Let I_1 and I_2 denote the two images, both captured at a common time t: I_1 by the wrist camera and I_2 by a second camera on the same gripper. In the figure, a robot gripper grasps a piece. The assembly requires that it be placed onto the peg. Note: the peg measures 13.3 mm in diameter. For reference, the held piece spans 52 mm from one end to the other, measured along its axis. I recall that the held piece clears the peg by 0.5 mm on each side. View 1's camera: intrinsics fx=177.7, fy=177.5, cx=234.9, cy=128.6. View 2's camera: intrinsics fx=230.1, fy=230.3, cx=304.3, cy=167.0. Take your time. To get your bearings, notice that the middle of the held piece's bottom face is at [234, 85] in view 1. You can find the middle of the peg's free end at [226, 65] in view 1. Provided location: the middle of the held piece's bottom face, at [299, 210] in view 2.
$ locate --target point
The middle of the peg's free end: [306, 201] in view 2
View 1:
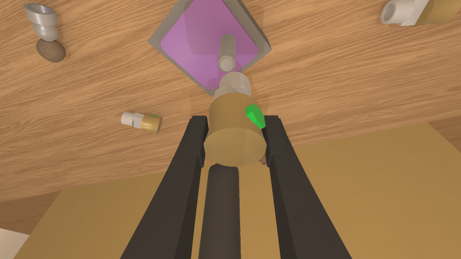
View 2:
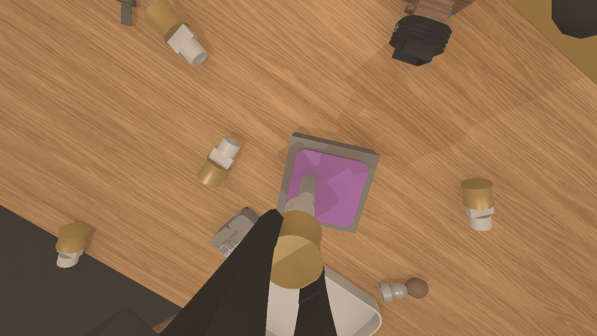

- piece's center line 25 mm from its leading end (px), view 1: [234, 110]
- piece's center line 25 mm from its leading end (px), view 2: [296, 230]
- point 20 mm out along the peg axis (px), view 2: [305, 212]
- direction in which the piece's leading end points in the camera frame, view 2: [0.05, -0.27, 0.96]
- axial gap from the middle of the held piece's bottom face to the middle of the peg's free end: 26 mm
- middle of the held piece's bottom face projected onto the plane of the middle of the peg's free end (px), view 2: [302, 194]
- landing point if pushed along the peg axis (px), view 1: [234, 66]
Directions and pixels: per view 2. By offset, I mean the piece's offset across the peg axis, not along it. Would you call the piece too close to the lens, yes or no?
Yes
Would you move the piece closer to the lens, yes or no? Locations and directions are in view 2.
No
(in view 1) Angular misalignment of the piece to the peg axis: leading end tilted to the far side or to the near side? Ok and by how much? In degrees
0°
